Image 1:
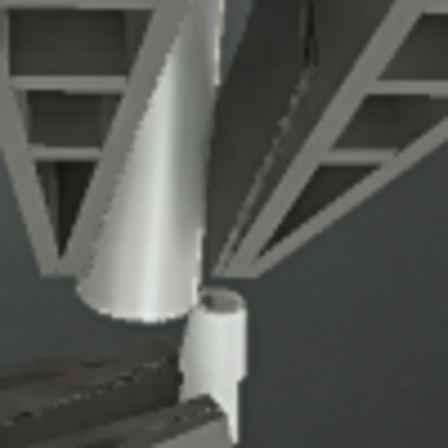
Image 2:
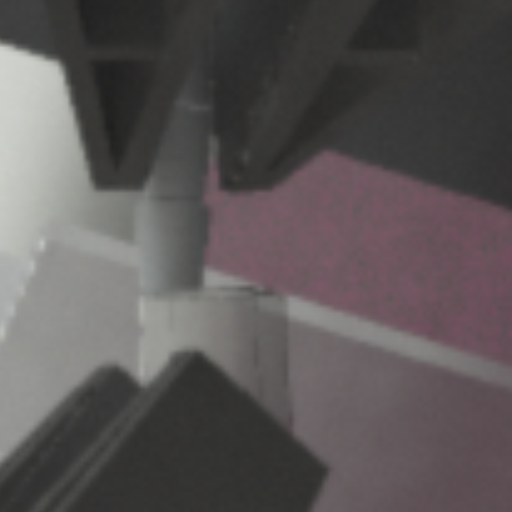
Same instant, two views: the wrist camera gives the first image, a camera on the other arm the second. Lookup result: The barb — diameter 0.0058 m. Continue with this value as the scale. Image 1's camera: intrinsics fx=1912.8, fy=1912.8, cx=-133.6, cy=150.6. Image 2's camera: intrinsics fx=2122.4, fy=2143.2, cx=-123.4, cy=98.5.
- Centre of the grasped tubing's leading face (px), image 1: (136, 295)
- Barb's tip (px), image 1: (218, 301)
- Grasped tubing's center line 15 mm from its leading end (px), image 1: (148, 136)
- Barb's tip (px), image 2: (170, 297)
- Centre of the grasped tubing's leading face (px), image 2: (211, 294)
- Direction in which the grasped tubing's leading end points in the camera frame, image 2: [-0.02, -0.98, 0.19]
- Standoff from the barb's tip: 0.6 mm
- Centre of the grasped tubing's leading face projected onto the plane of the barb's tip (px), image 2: (211, 285)
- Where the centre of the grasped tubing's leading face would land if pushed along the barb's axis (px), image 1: (136, 301)
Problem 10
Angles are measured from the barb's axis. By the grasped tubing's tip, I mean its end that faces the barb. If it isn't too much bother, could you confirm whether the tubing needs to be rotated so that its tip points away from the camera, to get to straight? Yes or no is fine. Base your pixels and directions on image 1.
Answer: Yes
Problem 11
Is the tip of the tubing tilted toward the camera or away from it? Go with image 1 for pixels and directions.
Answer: toward
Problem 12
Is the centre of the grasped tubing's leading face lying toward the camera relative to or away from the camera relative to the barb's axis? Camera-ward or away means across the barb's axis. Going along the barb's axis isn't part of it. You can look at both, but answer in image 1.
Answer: Toward
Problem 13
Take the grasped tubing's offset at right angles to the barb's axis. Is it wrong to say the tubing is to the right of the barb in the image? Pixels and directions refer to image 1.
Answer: Yes
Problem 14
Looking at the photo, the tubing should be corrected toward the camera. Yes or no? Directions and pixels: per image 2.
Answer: No
